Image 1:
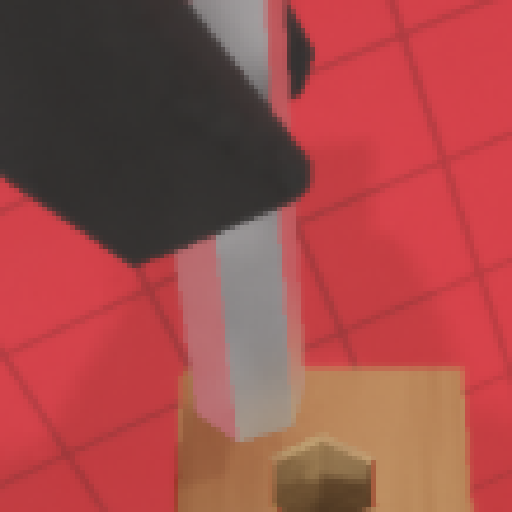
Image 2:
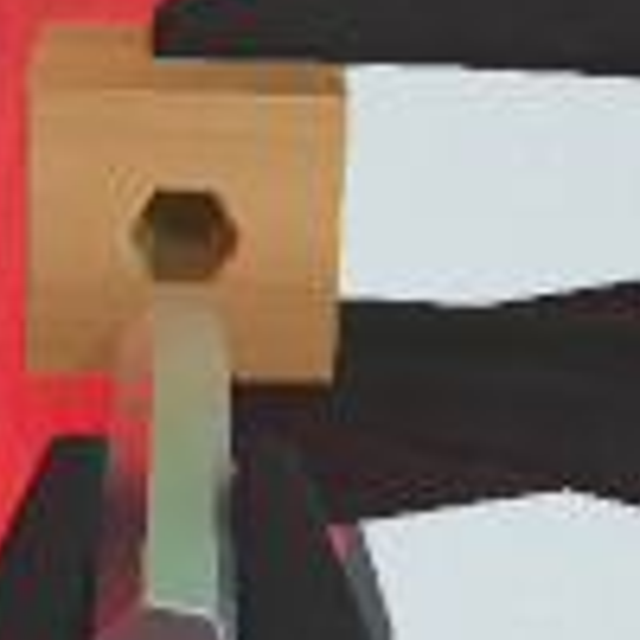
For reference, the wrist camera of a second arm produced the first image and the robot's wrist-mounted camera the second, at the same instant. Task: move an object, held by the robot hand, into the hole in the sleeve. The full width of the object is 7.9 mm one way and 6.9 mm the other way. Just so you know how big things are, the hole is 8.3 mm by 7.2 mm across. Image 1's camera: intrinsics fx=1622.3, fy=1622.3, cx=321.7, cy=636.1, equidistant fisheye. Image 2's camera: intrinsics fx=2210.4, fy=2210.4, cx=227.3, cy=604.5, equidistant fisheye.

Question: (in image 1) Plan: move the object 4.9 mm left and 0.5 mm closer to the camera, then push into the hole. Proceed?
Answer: Not yet. That move goes the wrong way. Turn the object 12° counterclockwise, as seen from its tail end. Move the object 4.9 mm right and 0.5 mm closer to the camera. Then push it straight in.
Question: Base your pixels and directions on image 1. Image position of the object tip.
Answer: (251, 400)
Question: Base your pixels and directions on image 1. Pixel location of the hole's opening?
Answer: (322, 481)
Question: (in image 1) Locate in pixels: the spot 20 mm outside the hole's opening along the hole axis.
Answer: (322, 293)
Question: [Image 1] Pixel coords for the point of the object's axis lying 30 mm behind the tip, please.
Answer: (218, 57)
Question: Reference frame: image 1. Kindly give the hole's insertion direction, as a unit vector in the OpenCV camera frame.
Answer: [0.00, 0.53, 0.85]
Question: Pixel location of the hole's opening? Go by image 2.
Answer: (182, 239)
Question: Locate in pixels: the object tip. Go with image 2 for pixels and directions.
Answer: (174, 346)
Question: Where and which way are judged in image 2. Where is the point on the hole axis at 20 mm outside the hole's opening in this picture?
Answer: (181, 337)
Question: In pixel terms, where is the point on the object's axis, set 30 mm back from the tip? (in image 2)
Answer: (167, 549)
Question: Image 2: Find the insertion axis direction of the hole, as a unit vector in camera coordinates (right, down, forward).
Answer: [-0.02, -0.47, 0.88]
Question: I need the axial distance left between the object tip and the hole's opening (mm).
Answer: 8.9 mm
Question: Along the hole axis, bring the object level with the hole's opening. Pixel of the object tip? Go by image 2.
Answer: (175, 303)
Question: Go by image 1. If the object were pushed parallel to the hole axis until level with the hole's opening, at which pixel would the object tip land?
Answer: (255, 478)
